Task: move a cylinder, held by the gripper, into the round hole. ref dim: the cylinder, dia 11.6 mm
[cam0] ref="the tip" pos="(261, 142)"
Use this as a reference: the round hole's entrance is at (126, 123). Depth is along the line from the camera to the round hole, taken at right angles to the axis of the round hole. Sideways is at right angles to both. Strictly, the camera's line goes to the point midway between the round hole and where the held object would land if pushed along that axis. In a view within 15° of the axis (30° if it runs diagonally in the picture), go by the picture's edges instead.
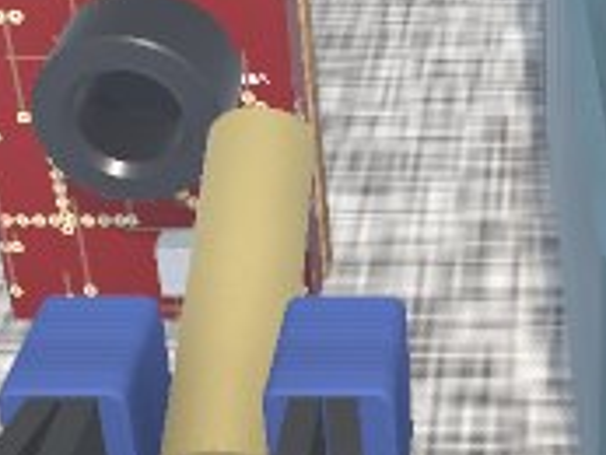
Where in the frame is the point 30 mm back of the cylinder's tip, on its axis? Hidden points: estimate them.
(234, 373)
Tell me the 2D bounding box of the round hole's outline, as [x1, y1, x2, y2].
[71, 75, 181, 168]
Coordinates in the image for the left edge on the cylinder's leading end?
(209, 129)
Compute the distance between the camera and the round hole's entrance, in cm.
18.7 cm
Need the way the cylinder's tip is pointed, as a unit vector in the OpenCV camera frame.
[-0.03, -0.75, 0.66]
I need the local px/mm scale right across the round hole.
9.1
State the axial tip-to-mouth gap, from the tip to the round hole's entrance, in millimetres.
6.0 mm
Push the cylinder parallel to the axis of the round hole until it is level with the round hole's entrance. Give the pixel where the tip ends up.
(270, 114)
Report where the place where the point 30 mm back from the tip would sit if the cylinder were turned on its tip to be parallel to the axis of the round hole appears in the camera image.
(212, 308)
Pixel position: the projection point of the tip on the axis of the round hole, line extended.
(114, 150)
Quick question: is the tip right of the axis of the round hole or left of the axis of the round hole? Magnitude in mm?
right, 14.5 mm
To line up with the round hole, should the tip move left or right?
left
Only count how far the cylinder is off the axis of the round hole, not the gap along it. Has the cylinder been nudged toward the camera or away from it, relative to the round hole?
Toward it
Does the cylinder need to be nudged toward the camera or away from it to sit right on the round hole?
Away from it
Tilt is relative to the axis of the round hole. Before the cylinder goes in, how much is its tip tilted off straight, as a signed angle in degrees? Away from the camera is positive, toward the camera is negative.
-15°
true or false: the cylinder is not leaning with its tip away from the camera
true
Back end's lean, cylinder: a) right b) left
a
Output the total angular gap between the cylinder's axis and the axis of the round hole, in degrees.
17 degrees
